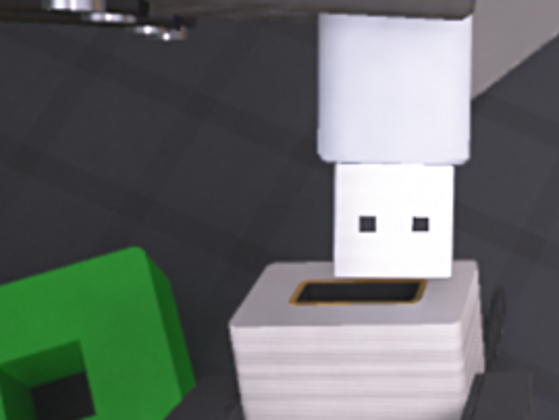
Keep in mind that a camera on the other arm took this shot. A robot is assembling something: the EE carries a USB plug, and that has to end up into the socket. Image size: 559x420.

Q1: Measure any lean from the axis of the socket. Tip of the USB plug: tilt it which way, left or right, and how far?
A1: 7° to the right

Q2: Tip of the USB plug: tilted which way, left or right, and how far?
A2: 7° to the left

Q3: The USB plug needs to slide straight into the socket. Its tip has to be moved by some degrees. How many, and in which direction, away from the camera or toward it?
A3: 16 degrees, away from the camera.

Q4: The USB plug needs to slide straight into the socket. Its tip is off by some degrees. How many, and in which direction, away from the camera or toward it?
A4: 16 degrees, toward the camera.

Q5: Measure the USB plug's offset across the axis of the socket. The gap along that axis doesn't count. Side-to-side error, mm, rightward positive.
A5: 4 mm
